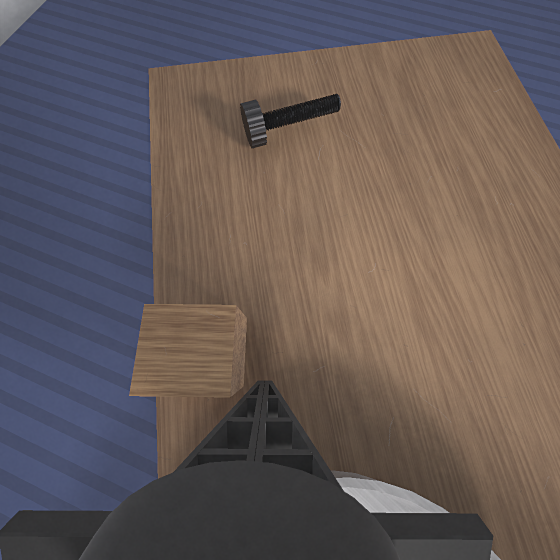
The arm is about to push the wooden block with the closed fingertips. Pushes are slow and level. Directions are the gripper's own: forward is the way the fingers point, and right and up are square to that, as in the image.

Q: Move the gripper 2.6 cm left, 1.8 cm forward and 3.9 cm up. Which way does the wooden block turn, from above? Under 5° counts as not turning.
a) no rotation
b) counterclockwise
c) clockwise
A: b

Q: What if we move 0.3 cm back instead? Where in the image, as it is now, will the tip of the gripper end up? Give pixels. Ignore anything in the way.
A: (264, 396)

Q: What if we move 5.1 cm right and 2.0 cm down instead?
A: (358, 427)

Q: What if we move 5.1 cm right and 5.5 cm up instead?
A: (365, 292)

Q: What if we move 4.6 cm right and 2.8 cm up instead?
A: (352, 342)
